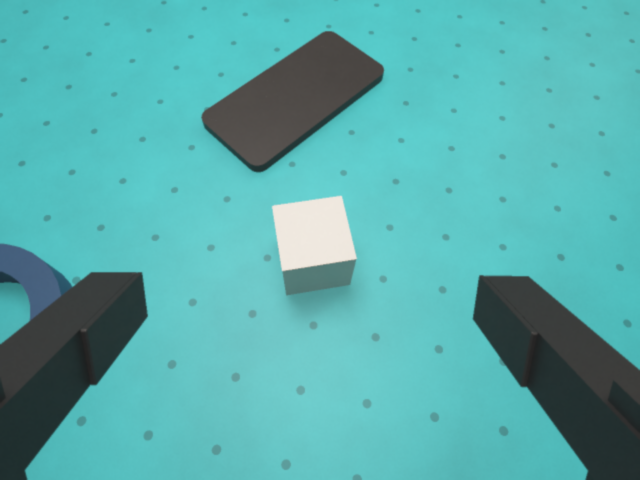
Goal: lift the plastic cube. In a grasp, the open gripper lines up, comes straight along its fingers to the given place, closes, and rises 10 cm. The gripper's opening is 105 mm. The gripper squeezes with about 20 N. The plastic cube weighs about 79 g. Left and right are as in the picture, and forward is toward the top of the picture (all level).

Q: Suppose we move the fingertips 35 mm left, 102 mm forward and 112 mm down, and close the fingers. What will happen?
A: A finger hits the plastic cube on the way in.

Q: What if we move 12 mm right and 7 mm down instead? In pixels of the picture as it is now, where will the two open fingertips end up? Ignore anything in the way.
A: (189, 301) and (502, 304)

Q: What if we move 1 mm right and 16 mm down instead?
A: (162, 309) and (461, 311)
